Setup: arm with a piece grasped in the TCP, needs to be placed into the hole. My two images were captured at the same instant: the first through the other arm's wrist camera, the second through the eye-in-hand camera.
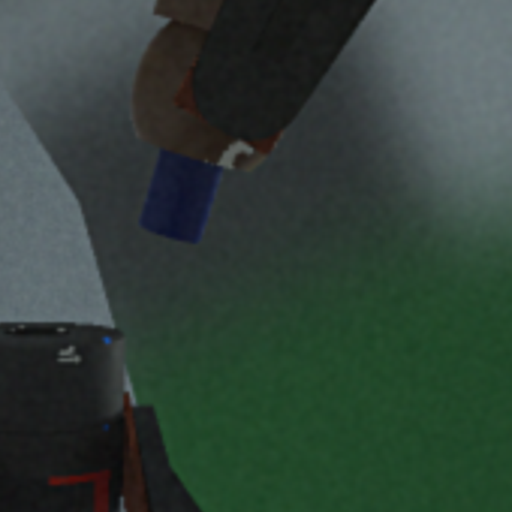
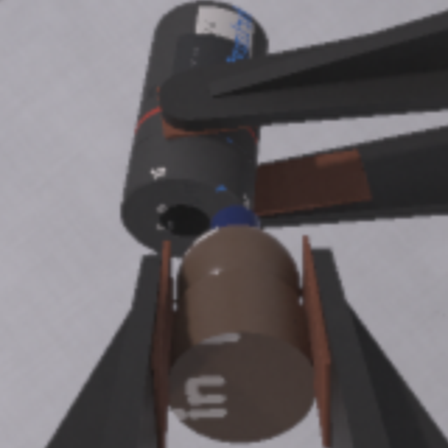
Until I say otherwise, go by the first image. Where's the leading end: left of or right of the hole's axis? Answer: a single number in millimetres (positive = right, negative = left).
15
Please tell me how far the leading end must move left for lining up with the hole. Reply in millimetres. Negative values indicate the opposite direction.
15
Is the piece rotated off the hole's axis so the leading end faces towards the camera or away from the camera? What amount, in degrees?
away, 6 deg
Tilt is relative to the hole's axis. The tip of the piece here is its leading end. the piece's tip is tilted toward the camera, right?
no
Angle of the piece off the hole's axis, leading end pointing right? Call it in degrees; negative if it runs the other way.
-16
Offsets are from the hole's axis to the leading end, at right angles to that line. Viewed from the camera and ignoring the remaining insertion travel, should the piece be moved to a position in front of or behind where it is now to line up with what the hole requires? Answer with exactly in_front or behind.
behind
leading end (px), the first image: (168, 233)
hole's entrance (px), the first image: (36, 331)
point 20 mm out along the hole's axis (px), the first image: (36, 160)
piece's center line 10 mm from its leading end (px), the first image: (196, 144)
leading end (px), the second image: (235, 225)
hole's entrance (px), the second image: (185, 221)
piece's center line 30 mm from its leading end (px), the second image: (241, 365)
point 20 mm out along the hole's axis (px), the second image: (169, 324)
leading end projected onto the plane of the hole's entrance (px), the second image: (242, 162)
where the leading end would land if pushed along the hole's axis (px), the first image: (166, 343)
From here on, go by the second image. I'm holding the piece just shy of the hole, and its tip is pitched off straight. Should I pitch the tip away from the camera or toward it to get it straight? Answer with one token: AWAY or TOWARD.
TOWARD
